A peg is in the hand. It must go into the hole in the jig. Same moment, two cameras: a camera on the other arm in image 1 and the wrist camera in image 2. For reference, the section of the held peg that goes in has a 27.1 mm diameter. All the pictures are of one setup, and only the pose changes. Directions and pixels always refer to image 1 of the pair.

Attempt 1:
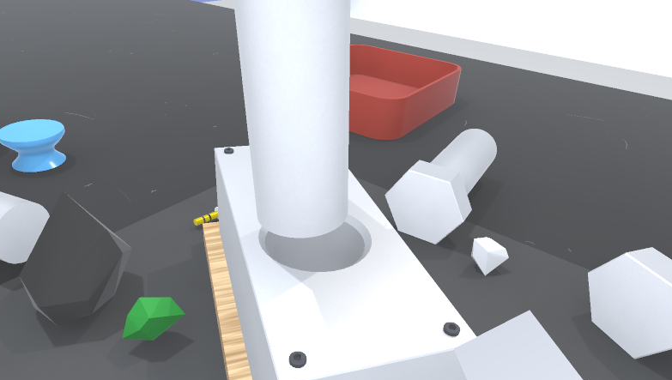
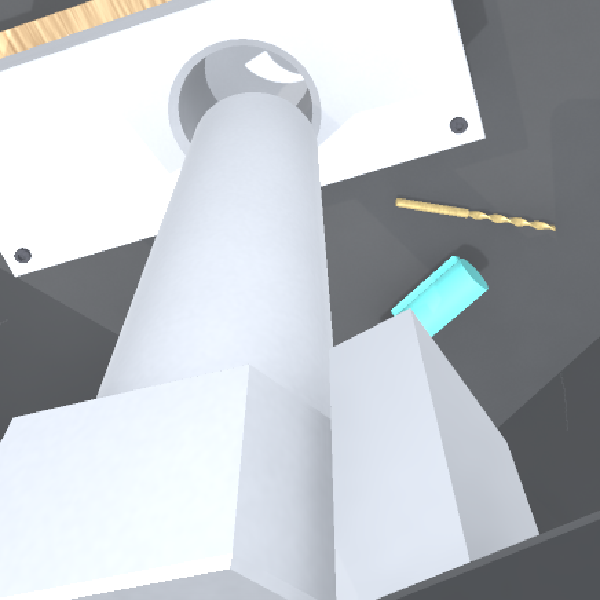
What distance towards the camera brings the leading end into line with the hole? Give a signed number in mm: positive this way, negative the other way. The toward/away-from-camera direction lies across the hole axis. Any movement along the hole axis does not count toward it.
-3

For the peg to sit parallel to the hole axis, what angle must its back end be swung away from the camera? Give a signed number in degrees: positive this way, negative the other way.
0.9

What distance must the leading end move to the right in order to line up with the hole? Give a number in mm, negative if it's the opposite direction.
4
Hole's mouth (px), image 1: (315, 235)
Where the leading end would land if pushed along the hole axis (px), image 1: (300, 241)

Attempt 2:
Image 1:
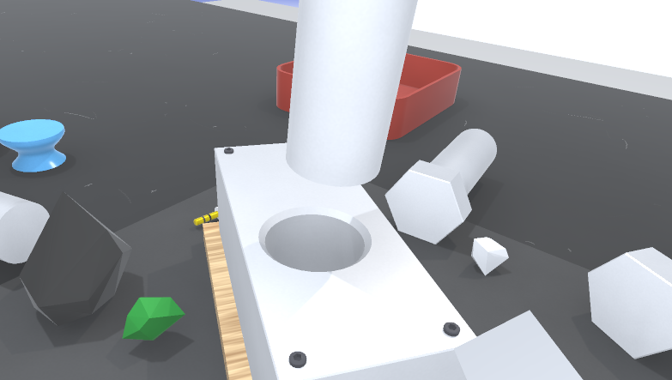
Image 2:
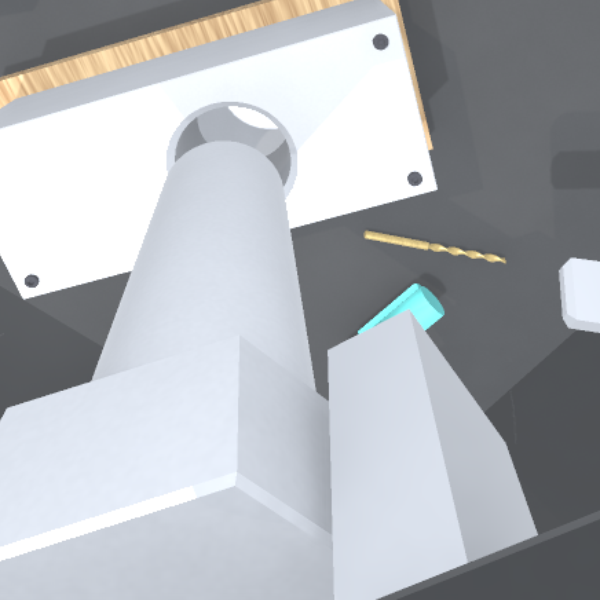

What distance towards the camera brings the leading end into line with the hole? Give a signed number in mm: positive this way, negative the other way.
-1

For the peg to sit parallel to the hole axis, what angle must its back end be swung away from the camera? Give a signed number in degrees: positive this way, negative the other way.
4.3

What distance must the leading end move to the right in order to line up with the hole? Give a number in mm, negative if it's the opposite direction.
-4
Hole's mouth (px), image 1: (315, 235)
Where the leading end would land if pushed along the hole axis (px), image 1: (326, 238)

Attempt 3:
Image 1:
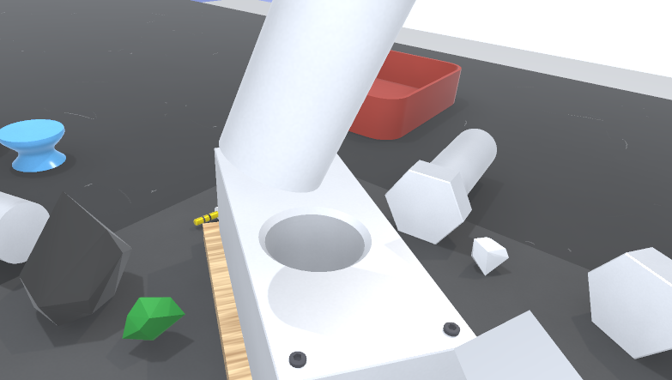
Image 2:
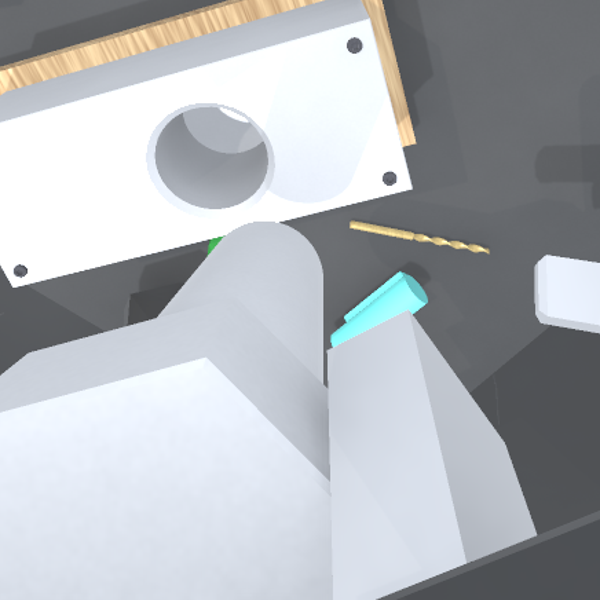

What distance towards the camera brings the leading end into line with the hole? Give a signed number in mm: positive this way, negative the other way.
-17

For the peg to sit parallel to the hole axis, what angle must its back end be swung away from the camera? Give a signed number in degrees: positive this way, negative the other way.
-1.7

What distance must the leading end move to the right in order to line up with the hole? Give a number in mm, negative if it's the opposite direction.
13
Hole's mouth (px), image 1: (315, 235)
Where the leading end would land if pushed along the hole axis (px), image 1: (270, 268)

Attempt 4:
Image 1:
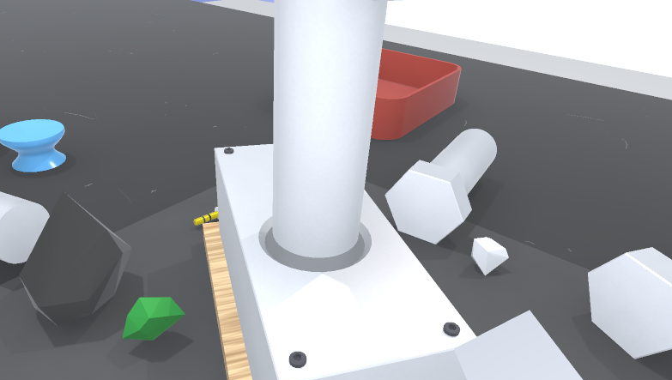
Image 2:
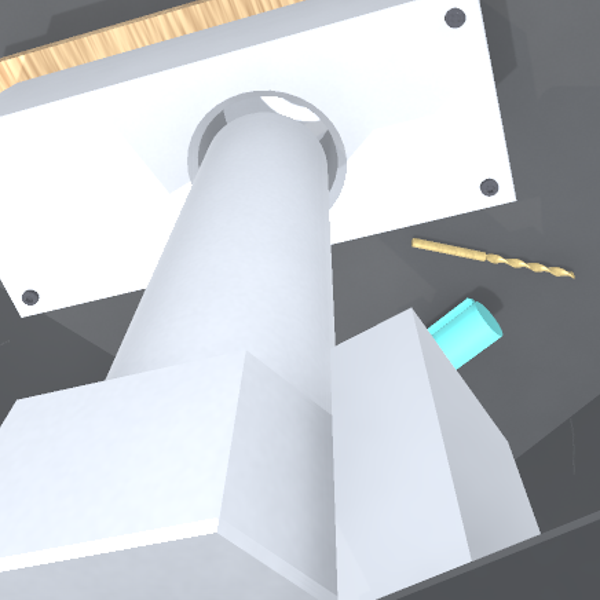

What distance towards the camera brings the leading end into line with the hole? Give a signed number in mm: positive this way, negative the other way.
0

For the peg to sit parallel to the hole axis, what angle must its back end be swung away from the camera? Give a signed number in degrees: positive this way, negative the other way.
0.0

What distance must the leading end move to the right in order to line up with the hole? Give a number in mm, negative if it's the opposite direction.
0
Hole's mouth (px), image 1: (315, 235)
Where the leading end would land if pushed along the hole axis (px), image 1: (315, 235)
